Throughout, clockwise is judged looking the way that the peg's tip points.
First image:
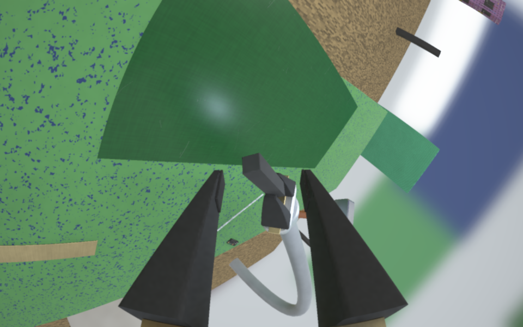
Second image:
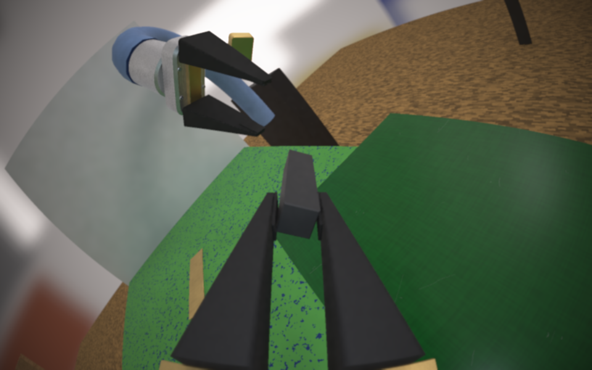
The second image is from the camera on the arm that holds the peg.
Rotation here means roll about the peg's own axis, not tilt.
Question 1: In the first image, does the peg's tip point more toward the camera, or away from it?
toward
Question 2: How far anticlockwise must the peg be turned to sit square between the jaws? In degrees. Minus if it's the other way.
16
